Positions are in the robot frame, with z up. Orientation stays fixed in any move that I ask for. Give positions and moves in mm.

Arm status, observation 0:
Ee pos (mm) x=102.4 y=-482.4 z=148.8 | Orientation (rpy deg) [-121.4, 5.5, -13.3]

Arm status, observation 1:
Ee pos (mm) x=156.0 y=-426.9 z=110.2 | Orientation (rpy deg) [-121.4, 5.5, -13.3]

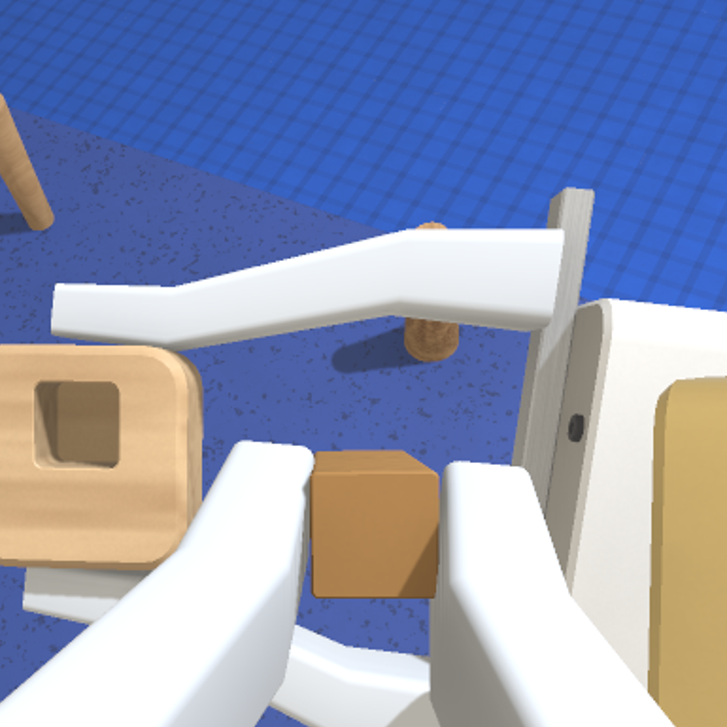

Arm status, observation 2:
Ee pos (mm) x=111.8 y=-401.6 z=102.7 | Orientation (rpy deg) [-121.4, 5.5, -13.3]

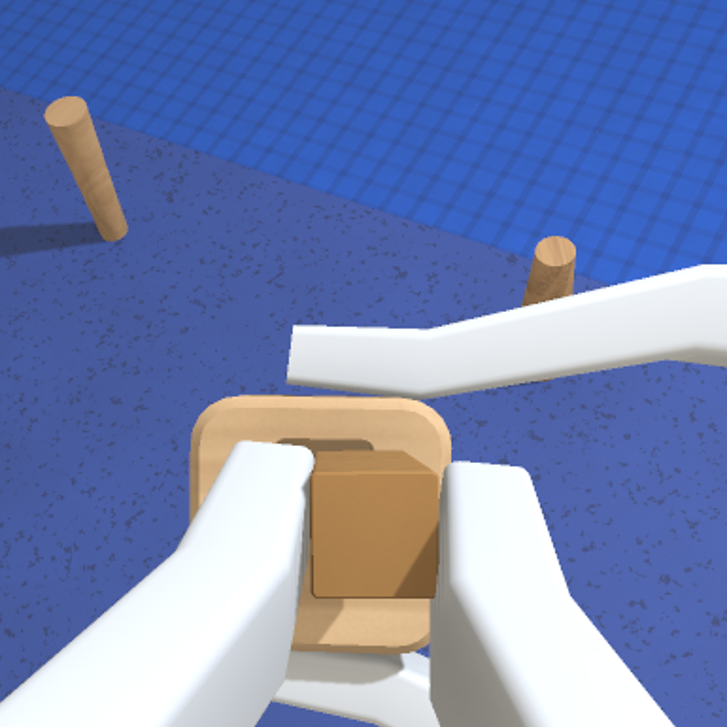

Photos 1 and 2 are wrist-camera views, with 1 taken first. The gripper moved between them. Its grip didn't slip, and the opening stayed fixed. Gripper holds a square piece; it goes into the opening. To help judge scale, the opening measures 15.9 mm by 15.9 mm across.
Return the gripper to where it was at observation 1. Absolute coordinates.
x=156.0 y=-426.9 z=110.2
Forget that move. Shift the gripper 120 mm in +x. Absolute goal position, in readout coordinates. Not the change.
x=231.8 y=-401.6 z=102.7
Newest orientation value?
[-121.4, 5.5, -13.3]
